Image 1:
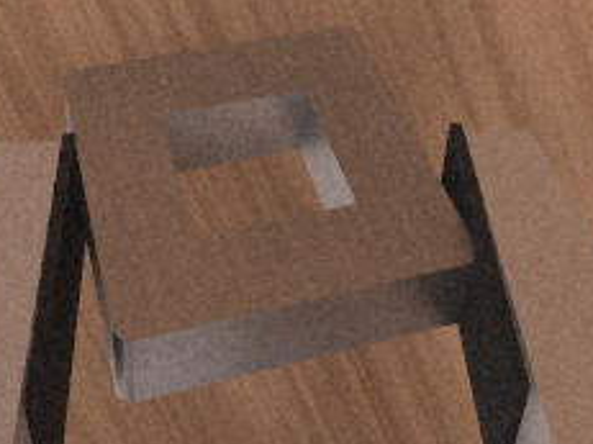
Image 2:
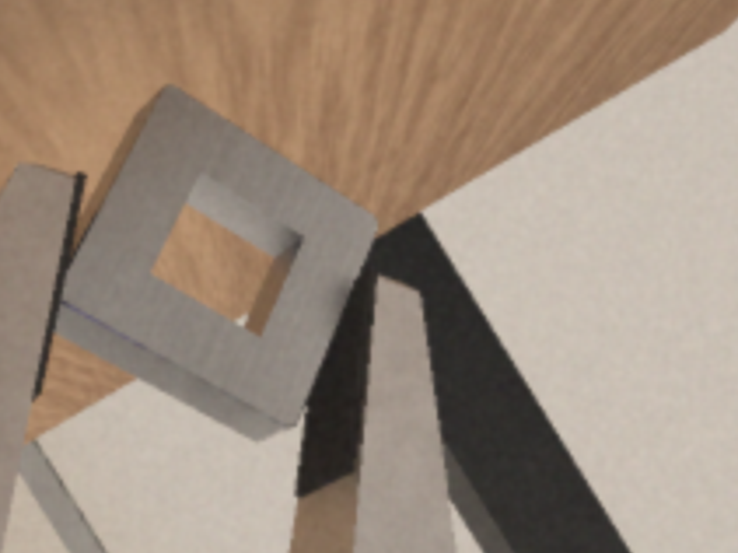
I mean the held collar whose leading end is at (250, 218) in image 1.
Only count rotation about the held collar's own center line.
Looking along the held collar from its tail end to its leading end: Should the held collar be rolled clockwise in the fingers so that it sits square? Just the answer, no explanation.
yes
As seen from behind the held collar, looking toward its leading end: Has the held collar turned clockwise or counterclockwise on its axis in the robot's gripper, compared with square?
counterclockwise
